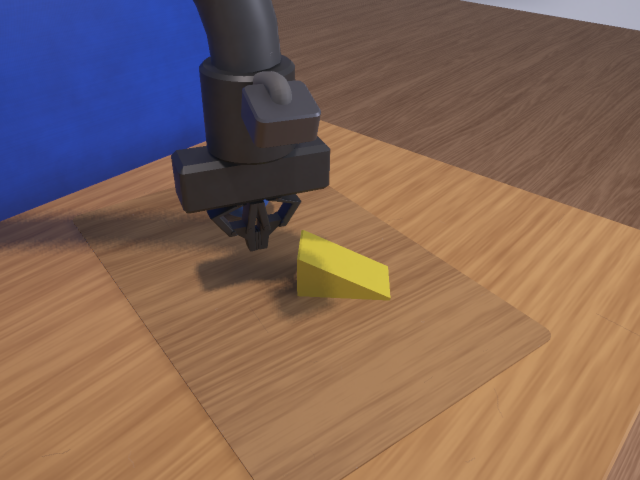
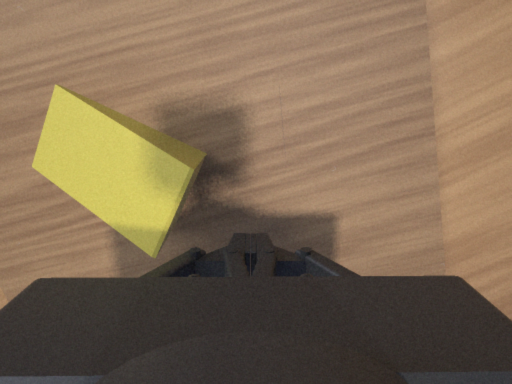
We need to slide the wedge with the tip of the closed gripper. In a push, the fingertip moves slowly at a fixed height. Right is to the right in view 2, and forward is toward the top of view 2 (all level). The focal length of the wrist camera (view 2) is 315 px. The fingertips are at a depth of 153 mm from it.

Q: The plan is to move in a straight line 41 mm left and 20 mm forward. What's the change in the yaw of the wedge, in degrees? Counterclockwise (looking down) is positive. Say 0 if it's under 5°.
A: 0
